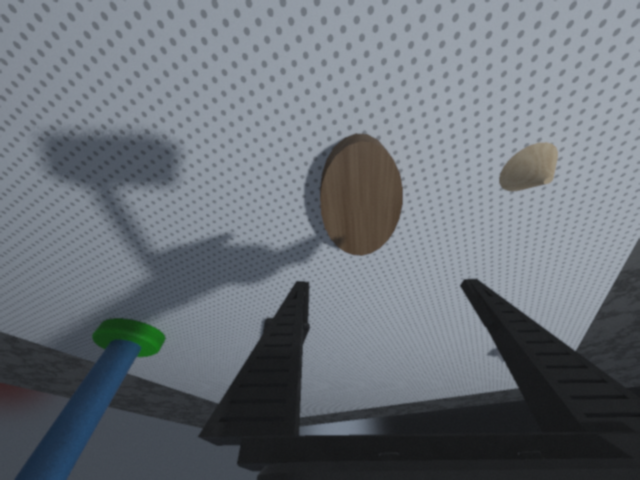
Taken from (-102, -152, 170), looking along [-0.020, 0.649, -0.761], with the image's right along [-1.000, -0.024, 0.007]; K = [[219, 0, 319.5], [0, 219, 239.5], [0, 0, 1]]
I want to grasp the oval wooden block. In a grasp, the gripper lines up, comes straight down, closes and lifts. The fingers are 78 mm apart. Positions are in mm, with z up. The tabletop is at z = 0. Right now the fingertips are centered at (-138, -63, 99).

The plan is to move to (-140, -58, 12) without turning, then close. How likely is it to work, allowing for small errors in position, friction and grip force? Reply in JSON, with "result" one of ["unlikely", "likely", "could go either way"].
{"result": "likely"}

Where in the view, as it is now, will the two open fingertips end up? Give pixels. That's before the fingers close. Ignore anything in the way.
(315, 204) and (409, 202)

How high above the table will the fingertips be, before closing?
12 mm
